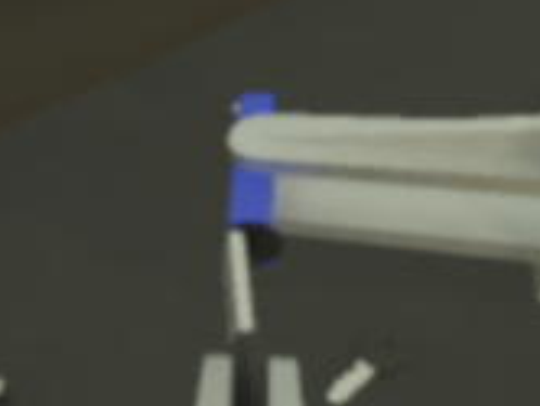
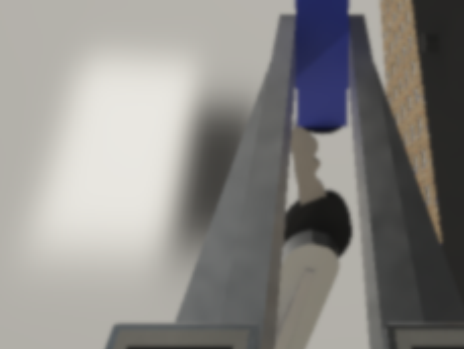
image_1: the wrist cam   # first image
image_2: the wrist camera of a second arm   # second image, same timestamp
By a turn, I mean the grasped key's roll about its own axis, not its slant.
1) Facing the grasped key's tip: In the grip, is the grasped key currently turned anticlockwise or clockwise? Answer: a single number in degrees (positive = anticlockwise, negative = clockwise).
+13.0
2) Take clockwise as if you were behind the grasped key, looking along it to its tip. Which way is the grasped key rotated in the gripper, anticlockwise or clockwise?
Clockwise
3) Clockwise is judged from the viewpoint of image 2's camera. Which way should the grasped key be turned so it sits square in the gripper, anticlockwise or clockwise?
Clockwise
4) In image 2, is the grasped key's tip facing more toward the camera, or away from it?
Toward
